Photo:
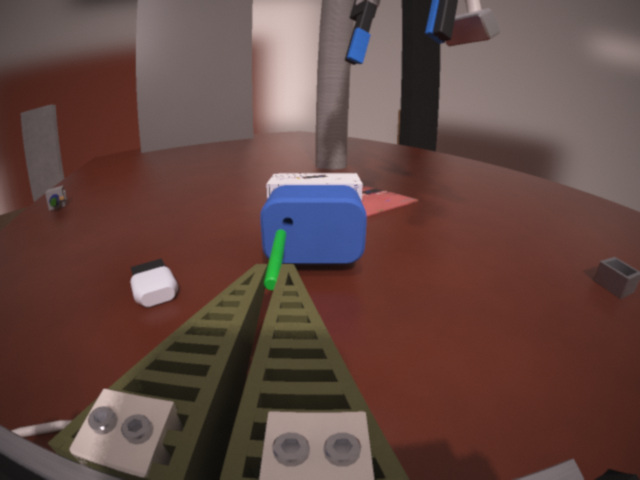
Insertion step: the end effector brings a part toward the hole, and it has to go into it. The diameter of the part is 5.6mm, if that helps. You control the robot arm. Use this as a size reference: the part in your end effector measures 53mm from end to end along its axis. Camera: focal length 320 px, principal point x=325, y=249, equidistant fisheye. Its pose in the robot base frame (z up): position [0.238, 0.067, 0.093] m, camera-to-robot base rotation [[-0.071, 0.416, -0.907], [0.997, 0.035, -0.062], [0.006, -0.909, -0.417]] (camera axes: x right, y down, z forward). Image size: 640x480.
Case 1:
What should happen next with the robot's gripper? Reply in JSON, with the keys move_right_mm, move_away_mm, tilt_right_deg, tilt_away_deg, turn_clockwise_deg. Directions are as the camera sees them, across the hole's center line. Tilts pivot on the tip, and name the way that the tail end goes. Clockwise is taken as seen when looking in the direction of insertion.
{"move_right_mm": 1.7, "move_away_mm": -3.5, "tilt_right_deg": -2, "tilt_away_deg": 2, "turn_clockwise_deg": 0}
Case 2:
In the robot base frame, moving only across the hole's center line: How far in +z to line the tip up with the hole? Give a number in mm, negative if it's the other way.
2.8
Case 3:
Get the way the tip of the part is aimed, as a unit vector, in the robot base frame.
[-0.99, -0.13, -0.03]
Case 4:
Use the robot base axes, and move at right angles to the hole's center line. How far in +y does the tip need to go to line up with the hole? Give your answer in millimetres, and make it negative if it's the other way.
2.7
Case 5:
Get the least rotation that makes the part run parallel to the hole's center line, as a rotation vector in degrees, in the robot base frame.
[0, 2, -3]
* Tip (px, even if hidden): x=281, y=234
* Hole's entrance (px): x=287, y=222
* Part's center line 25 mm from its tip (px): x=277, y=253
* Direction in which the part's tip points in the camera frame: [-0.06, -0.39, 0.92]
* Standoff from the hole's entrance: 9.7 mm
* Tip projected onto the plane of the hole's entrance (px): x=283, y=227
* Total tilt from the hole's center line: 3.2°
